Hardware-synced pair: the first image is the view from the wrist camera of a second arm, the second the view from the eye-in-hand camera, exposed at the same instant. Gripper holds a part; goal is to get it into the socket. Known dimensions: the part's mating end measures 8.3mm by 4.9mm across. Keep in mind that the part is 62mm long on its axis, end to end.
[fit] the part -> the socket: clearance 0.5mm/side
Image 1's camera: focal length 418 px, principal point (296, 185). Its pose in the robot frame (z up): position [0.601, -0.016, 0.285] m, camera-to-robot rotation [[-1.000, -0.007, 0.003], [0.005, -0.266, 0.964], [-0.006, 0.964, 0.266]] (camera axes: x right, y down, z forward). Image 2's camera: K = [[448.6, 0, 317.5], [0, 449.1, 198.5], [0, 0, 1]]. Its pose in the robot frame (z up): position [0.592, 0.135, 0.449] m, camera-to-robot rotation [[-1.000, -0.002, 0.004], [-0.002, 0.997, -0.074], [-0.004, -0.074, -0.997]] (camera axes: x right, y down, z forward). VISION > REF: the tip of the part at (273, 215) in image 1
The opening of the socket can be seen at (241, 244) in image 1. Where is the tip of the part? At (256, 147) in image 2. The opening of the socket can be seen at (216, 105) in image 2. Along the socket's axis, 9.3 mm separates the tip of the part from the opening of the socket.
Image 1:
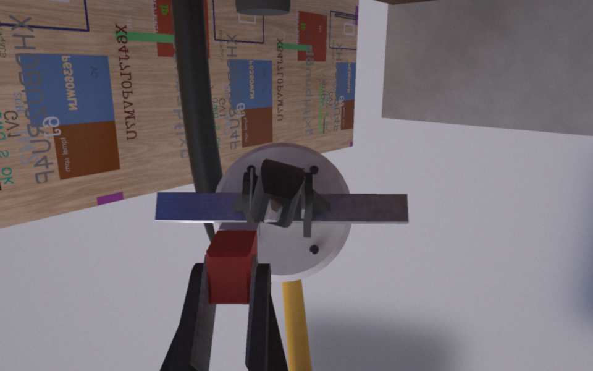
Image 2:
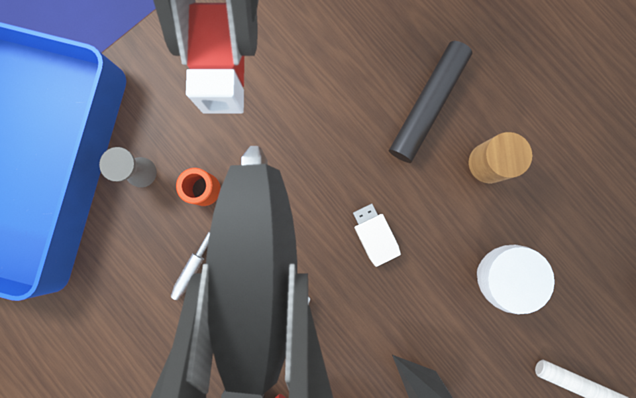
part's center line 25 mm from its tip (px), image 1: (276, 195)
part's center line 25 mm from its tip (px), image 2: (254, 241)

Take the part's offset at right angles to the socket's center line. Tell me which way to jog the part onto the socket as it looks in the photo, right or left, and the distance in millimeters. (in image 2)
Left, 10.3 millimeters

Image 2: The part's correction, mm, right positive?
-10.3 mm
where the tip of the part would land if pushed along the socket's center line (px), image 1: (271, 224)
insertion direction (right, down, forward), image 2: [0.00, -1.00, 0.10]

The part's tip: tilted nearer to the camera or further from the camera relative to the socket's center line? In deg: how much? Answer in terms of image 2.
0°
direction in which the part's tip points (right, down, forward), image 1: [0.00, 0.24, -0.97]
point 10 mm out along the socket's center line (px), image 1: (245, 232)

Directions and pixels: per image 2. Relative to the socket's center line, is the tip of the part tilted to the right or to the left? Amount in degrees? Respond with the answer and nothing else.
0°

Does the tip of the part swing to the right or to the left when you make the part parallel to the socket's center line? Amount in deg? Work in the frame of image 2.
0°

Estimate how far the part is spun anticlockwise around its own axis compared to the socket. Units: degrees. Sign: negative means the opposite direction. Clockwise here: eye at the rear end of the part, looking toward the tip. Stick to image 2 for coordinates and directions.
15

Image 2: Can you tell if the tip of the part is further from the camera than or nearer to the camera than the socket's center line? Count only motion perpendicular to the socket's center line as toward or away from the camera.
further

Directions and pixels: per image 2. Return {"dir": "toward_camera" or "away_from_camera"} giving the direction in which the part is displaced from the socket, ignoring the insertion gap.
{"dir": "away_from_camera"}
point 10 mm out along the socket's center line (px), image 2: (215, 144)
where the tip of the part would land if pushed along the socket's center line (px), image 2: (256, 113)

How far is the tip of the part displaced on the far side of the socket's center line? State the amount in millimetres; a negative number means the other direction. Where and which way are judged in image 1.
-8.7

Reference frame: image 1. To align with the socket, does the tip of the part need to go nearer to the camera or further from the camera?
further
